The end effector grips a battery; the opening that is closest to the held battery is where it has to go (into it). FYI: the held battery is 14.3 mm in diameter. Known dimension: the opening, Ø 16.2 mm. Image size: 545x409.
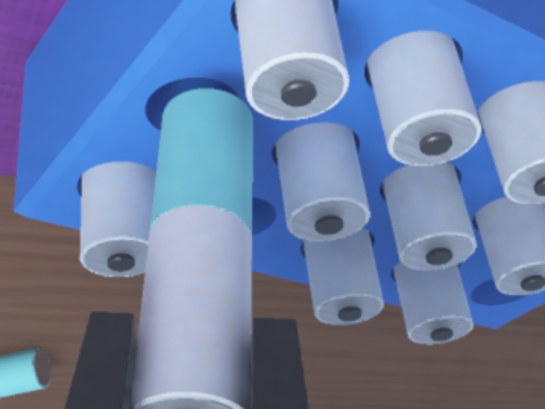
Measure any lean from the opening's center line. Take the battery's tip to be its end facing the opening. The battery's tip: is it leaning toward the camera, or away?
away

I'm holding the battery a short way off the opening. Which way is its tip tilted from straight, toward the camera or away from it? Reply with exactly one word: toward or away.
away

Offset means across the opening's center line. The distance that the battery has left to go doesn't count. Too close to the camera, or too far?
Too close.

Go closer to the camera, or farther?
Farther.

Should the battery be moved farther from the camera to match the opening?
Yes

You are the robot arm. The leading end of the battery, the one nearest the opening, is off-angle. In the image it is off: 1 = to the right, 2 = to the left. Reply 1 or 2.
1

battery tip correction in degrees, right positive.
-6

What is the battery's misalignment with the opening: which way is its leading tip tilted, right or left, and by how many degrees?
Right, 6 degrees

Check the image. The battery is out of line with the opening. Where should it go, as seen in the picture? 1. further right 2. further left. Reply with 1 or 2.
2

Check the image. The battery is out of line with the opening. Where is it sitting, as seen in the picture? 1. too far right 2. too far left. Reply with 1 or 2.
1

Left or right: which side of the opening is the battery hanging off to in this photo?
right
